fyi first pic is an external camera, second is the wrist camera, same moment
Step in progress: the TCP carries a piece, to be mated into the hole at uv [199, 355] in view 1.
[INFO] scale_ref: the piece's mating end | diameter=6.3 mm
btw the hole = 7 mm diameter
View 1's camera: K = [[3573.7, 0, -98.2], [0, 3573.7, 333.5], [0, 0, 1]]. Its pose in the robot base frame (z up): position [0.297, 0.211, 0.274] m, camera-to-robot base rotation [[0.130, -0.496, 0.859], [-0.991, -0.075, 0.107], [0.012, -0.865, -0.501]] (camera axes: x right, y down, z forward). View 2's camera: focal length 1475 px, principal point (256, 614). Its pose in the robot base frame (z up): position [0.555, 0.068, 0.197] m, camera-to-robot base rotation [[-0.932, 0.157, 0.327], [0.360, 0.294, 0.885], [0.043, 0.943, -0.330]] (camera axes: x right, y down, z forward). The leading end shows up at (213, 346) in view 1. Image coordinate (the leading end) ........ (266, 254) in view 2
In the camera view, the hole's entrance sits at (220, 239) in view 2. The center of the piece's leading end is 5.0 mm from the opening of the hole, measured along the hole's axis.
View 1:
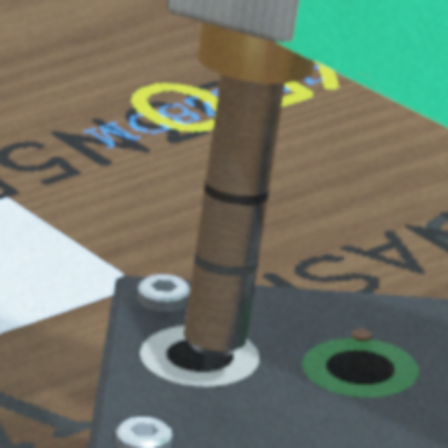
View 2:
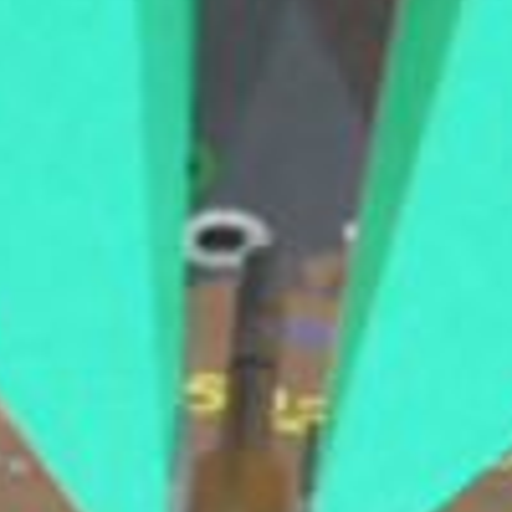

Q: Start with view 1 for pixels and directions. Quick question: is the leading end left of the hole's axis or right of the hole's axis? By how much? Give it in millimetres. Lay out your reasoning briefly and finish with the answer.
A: Leading end at (213, 346), hole at (199, 355)
Gap along the axis ≈ 5.0 mm
Pushed straight in, it lands at (210, 389)
Its miss has a component of 13.0 px right
Scale that way ≈ 9.9 px/mm
Offset = 13.0 / 9.9 = 1.3 mm
Final answer: right, 1.3 mm
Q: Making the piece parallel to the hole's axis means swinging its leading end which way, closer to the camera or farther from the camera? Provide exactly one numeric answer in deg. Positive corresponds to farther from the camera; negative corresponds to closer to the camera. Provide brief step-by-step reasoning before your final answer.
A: If it were straight, the piece would be seen about 60° from end-on
It's seen about 67° from end-on
Its rear end leans 67 - 60 = 7° farther from the camera, so its leading end points closer to the camera
Final answer: 7
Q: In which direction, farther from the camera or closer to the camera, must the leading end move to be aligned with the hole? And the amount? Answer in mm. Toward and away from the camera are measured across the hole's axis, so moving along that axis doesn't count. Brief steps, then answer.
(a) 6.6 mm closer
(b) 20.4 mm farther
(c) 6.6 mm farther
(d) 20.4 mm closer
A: View 1: leading end at (213, 346), hole at (199, 355)
View 2: leading end at (266, 254), hole at (220, 239)
Let g be the gap along the axis, d the offset away from view 1's camera, and s the offset to the right in view 1
s ≈ 1.3 mm
In view 1 it looks 1.0 mm out along the axis: 0.86 g + 0.5 d = 1.0
In view 2 it looks 5.6 mm across the axis (right is positive): -0.92 d - 0.38 s = 5.6
Solving: g = 5.0 mm, d = -6.6 mm
Final answer: c
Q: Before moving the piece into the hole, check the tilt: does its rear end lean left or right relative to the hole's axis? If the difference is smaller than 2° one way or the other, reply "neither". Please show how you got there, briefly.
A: Leading end at (213, 346)
30 mm back along its center line: (255, 63)
If it were straight, that would be at (230, 75)
The difference has a component of 23.8 px right
At about 10.44 px/mm, that's 23.8 / 10.44 = 2.3 mm
Its rear end leans asin(2.3 / 30) = 4° that way, so its leading end points left
Final answer: right
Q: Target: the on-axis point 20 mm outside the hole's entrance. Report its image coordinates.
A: (210, 182)
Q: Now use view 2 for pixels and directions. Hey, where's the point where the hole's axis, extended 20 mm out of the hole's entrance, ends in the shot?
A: (226, 378)
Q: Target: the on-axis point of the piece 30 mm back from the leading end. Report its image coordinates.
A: (241, 471)
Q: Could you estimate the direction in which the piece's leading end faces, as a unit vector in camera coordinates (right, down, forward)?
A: [0.10, -0.93, 0.35]
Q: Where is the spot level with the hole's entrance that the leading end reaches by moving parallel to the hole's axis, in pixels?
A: (264, 220)
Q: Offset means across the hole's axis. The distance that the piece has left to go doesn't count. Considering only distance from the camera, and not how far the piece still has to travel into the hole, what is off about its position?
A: It is too close to the camera
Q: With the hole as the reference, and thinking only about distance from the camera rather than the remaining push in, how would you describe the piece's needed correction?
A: Further from the camera
